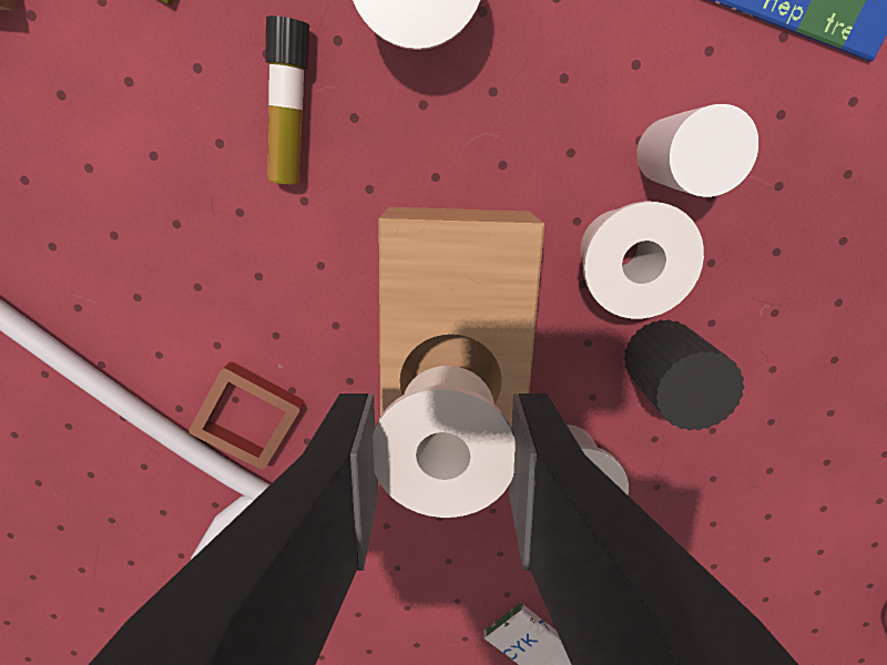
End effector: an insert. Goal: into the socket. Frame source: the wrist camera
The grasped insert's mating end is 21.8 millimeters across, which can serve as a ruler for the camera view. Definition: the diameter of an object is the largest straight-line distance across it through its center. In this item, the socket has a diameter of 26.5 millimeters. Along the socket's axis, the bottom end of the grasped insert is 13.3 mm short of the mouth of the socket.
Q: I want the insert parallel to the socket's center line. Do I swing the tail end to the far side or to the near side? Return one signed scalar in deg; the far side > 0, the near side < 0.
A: 0
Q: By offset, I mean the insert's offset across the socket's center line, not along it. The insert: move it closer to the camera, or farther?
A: Closer
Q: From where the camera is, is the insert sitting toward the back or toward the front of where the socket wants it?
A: back
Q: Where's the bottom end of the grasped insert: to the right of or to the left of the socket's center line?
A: left
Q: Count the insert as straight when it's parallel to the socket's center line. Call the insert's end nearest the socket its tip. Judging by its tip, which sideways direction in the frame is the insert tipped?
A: Right
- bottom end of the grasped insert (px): (448, 408)
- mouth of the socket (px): (450, 382)
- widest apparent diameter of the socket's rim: 102 px
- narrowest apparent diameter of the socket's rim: 92 px
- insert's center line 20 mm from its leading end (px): (443, 454)
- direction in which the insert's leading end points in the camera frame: [0.06, -0.33, 0.94]
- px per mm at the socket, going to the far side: 3.5
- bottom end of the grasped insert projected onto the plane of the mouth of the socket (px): (447, 384)
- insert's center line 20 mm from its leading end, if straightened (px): (448, 454)
